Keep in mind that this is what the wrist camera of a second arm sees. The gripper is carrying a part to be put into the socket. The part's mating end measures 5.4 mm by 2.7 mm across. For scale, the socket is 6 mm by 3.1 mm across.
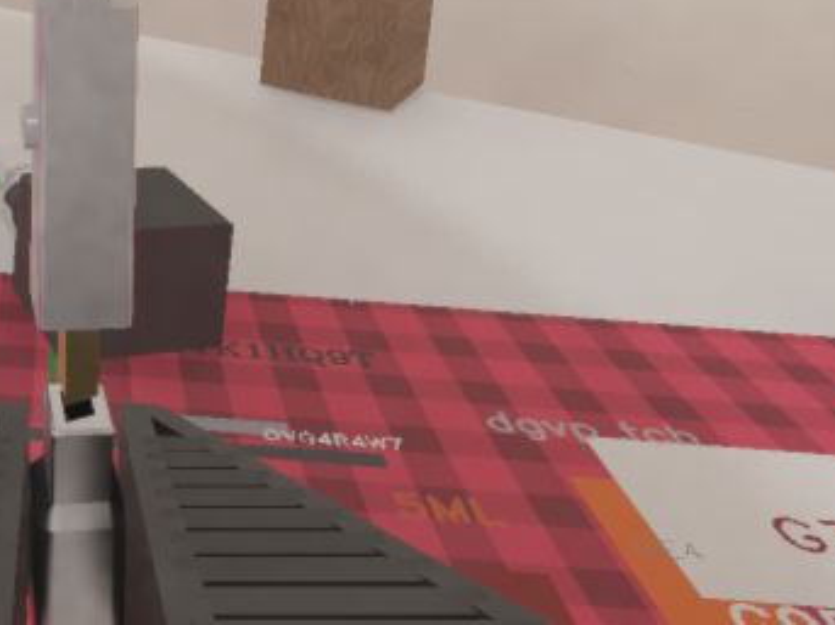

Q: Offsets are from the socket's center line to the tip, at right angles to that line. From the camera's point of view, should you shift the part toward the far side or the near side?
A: The far side

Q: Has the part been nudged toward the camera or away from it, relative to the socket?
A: Toward it
